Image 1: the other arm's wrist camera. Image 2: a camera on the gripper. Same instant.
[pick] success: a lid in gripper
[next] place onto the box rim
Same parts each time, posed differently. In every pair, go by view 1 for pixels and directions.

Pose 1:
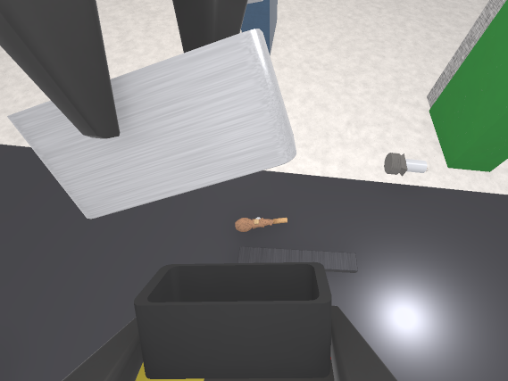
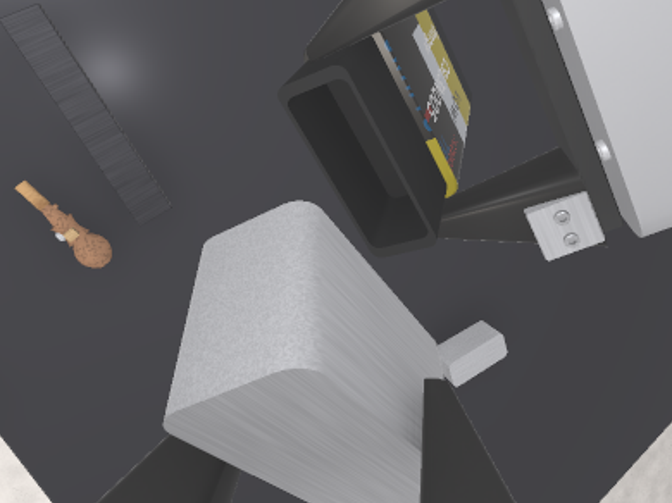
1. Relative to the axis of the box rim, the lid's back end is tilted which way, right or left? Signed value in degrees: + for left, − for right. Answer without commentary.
19

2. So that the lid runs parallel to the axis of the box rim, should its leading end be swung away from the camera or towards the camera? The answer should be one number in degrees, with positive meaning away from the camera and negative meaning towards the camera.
-9

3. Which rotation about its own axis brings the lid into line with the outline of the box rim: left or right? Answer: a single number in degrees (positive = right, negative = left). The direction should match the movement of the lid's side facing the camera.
1
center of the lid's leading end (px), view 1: [196, 172]
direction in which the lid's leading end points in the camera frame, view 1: [0.29, 0.86, 0.42]

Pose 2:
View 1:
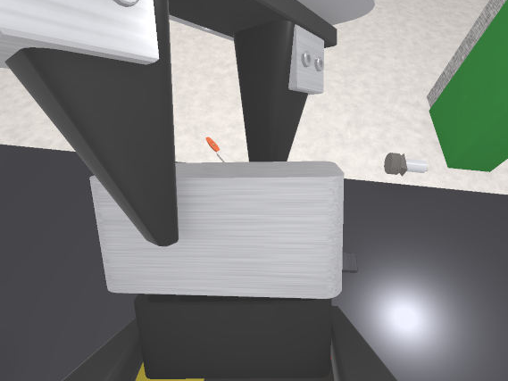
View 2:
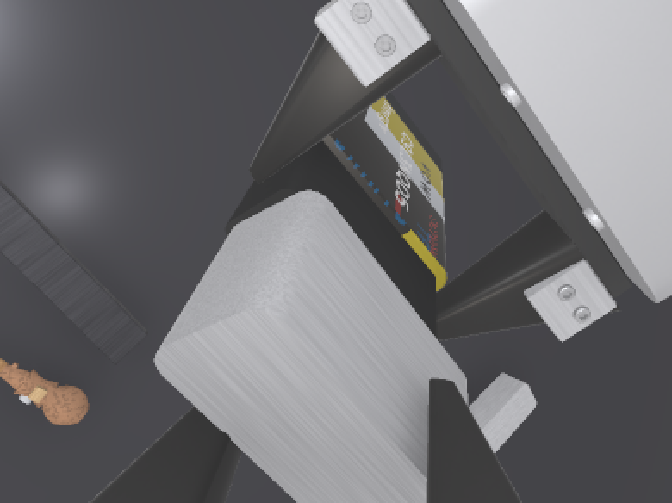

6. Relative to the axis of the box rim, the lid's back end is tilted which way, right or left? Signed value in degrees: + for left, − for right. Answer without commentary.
0

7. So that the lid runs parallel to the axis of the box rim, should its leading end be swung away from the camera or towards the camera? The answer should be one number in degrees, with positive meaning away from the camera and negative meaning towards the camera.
1

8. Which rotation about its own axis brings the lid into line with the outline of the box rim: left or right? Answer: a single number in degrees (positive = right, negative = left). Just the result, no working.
4
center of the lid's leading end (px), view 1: [230, 269]
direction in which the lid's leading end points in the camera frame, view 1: [0.02, 0.98, 0.18]

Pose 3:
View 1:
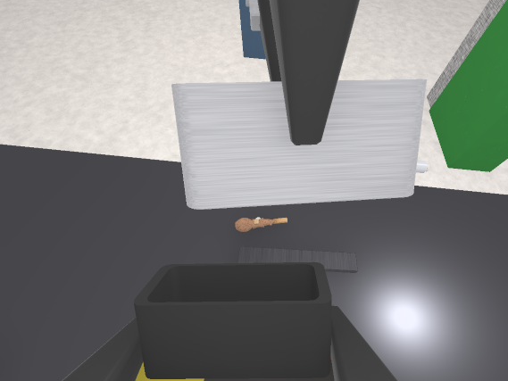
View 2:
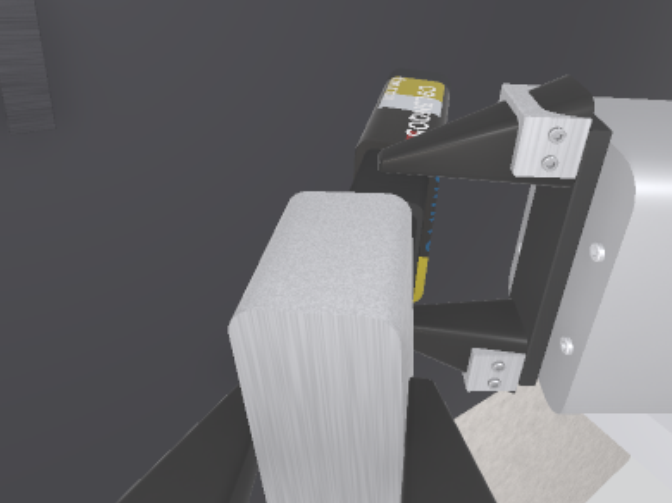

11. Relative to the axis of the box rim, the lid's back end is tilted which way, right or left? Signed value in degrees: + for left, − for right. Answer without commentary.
0

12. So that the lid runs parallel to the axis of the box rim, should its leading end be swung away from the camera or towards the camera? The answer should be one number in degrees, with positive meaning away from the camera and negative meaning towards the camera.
-4

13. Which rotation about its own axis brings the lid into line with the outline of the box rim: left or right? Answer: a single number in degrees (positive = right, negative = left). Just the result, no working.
-6
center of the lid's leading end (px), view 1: [298, 188]
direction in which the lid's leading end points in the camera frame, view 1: [0.02, 0.97, 0.26]
